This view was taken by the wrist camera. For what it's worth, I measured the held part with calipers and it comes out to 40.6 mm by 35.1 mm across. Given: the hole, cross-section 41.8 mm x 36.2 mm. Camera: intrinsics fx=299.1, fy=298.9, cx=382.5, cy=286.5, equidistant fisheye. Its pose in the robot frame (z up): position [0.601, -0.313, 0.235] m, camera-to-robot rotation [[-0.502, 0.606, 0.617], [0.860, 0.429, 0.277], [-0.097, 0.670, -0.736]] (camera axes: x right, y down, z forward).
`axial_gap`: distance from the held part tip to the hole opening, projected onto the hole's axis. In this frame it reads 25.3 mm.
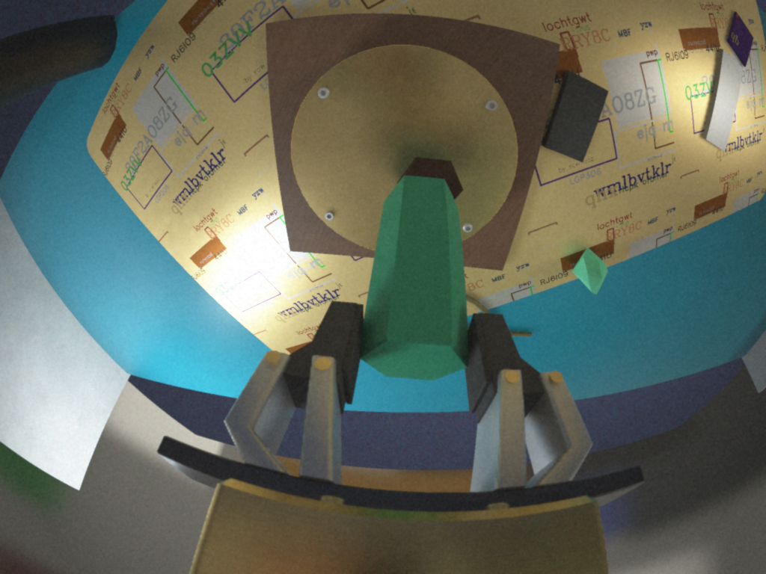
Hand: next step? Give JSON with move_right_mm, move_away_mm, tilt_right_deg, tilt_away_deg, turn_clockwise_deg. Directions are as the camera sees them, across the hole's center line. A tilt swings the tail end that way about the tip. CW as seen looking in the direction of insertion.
{"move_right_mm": 5.8, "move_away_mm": 0.8, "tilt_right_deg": 2, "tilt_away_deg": -11, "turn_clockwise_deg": 1}
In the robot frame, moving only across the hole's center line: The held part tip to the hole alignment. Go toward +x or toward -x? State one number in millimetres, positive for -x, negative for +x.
+2.9
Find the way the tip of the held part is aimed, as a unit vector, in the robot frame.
[-0.18, -0.09, -0.98]
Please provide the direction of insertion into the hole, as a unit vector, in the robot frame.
[0.00, 0.00, -1.00]
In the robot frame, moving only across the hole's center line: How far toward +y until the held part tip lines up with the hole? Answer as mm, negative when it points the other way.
+5.1
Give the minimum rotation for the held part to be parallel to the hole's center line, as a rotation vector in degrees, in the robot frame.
[5, -10, 0]
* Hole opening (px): (430, 186)
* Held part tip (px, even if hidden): (421, 203)
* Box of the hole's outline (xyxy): [398, 157, 462, 212]
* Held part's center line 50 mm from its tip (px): (418, 274)
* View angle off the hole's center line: 22.9°
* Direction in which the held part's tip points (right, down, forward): [0.11, -0.80, 0.59]
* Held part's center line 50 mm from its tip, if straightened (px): (422, 257)
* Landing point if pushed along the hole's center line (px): (420, 185)
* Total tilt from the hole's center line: 11.3°
